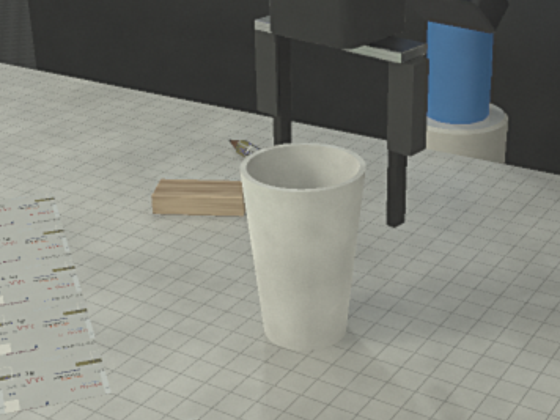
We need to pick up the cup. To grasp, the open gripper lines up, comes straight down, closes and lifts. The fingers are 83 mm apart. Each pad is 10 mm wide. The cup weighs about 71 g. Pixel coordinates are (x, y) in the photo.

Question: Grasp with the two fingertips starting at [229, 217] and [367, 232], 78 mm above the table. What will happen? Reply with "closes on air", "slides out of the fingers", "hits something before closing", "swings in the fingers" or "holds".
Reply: holds
